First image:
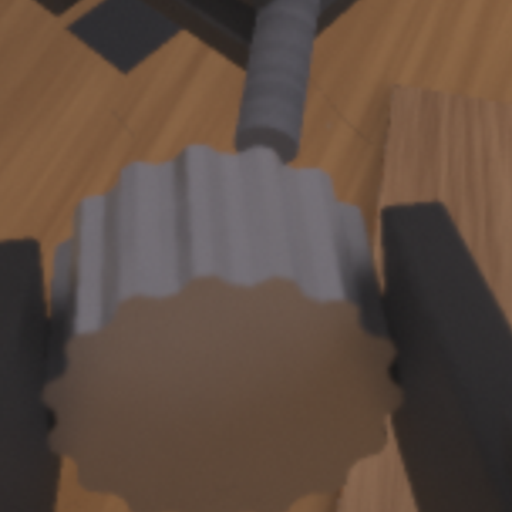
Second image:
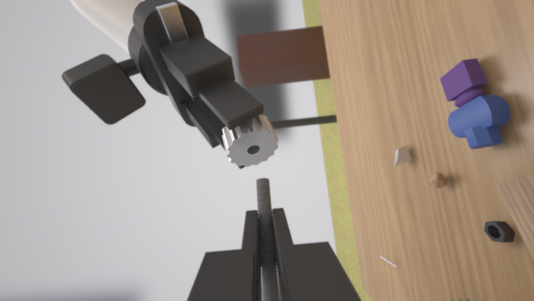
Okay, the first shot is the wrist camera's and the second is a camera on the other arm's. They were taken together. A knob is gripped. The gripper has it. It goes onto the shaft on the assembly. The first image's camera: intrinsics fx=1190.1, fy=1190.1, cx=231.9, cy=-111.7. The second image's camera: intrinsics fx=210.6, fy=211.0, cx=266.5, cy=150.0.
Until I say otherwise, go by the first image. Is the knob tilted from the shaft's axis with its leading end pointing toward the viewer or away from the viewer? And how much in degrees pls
away, 16°
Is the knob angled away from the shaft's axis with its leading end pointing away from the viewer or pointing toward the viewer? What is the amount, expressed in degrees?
away, 16°
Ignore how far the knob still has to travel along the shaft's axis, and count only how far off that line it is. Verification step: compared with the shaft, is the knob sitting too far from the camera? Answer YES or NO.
NO
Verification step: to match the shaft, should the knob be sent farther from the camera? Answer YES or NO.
YES
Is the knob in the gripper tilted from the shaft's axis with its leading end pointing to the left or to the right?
left
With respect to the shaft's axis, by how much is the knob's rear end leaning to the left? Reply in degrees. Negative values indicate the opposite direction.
-11
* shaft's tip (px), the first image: x=266, y=146
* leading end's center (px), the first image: x=213, y=269
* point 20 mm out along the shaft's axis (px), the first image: x=239, y=306
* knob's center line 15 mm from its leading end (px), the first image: x=223, y=392
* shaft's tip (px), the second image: x=262, y=180
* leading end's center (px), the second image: x=253, y=149
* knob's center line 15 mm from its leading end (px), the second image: x=247, y=133
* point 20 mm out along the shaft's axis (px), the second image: x=260, y=149
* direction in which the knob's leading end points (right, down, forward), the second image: [0.31, 0.73, -0.61]
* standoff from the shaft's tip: 18.5 mm
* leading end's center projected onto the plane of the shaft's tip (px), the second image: x=255, y=179
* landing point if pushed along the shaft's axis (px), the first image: x=241, y=122
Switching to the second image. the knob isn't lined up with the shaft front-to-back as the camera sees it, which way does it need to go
back, away from the camera
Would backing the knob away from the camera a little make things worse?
No
